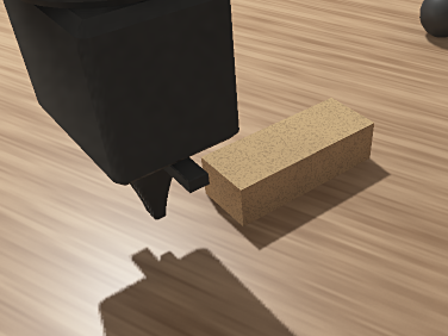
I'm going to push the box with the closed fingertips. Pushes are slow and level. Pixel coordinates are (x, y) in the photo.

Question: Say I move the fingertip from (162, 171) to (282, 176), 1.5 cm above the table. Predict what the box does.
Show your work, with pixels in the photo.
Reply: In the photo, it goes mostly right.
The center of mass is at (290, 157).
The push's line passes below the center of mass.
Pushing right, below the center of mass, turns it counterclockwise.
Answer: It slides, and turns counterclockwise by about 25° (seen from above).
